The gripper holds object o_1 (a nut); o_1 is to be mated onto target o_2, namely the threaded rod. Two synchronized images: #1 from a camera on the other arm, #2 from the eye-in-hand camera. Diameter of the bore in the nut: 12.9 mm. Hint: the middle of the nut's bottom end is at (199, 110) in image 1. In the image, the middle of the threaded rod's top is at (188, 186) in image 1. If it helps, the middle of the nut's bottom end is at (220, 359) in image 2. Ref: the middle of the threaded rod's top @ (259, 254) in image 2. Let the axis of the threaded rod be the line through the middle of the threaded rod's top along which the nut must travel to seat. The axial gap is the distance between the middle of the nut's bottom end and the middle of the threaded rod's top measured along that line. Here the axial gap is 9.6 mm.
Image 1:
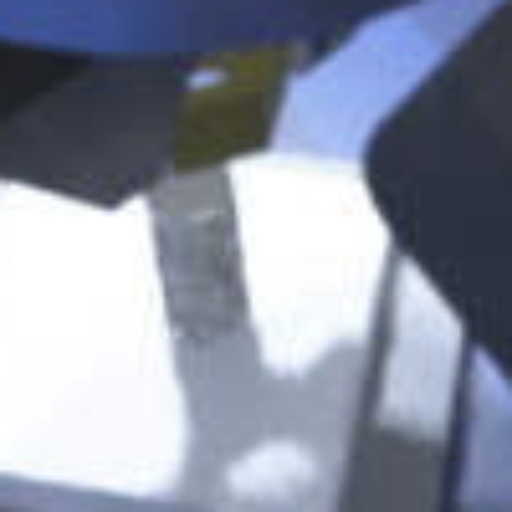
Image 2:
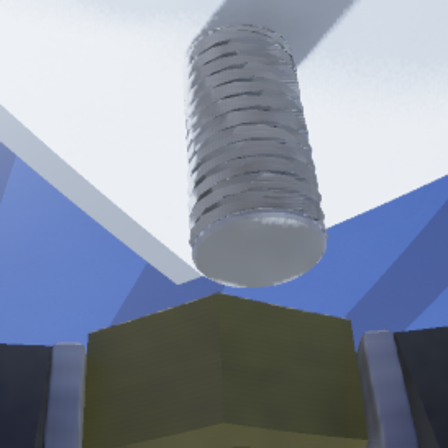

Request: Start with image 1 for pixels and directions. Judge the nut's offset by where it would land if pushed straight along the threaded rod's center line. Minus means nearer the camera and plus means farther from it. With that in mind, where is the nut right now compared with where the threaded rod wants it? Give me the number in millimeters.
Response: +3 mm

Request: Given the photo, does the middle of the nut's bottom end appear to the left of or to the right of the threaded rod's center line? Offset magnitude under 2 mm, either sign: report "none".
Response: right

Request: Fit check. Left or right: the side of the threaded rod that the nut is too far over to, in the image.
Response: Right
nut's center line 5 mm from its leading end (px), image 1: (196, 79)
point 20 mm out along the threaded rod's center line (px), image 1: (170, 67)
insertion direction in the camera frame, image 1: [0.06, 0.73, 0.68]
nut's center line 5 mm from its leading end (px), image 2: (222, 415)
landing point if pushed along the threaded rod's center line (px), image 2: (214, 262)
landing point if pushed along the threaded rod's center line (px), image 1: (207, 165)

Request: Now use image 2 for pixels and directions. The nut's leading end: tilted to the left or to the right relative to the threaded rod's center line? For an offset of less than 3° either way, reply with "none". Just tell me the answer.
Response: none
